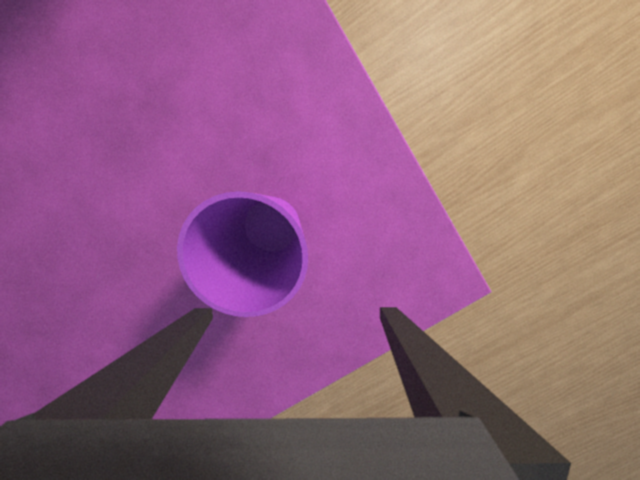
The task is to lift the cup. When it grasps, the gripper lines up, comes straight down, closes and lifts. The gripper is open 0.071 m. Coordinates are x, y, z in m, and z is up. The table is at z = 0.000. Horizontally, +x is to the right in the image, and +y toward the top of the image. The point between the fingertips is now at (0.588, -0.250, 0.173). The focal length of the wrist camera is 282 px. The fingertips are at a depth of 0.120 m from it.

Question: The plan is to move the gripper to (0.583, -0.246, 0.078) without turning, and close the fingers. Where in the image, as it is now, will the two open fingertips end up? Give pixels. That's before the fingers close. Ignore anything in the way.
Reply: (252, 246) and (347, 246)

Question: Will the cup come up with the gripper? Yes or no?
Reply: Yes
